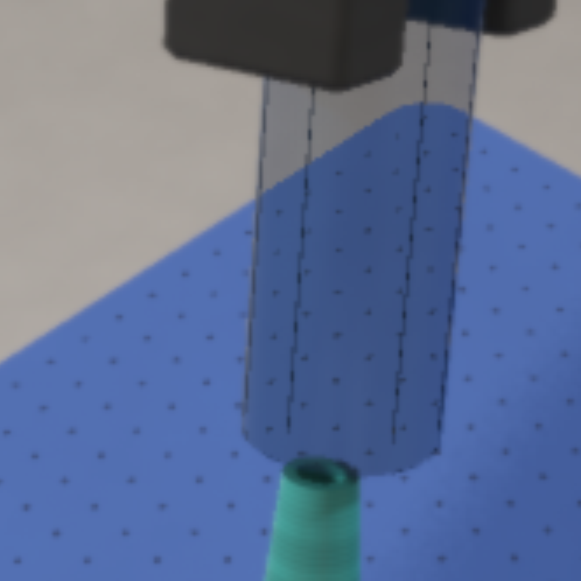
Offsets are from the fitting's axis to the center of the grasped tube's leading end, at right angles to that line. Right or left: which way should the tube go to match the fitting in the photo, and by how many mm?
Left, 0.8 mm
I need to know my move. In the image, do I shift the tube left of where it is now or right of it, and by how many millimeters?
Left of it, 0.8 mm
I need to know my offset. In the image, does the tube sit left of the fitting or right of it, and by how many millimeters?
Right of it, 0.8 mm
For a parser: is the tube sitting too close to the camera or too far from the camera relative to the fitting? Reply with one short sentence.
It is too far from the camera.
